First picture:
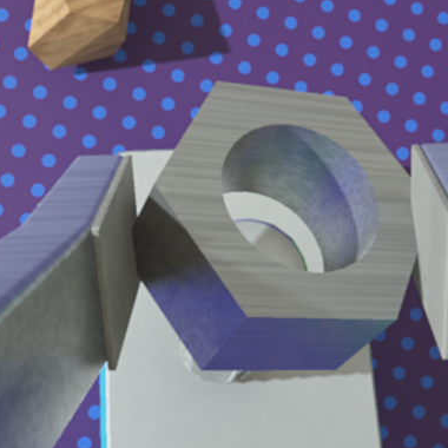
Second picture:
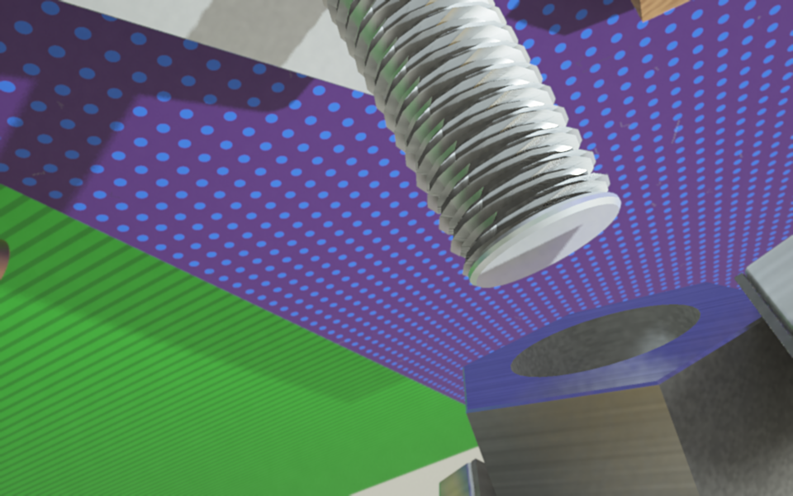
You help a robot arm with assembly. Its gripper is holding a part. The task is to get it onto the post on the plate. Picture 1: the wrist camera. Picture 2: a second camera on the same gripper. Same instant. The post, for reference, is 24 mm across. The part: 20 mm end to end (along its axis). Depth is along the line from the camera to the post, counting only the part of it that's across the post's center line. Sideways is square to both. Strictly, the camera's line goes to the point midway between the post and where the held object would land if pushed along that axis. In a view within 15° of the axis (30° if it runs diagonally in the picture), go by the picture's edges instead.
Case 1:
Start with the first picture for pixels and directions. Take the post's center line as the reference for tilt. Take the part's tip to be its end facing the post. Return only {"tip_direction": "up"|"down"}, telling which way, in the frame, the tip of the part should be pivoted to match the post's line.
{"tip_direction": "up"}
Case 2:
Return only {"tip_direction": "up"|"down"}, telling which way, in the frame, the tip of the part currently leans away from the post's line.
{"tip_direction": "down"}
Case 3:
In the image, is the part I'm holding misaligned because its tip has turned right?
No
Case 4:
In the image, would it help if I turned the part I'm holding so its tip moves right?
Yes
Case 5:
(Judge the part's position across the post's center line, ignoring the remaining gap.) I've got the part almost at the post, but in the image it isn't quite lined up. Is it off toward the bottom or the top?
top
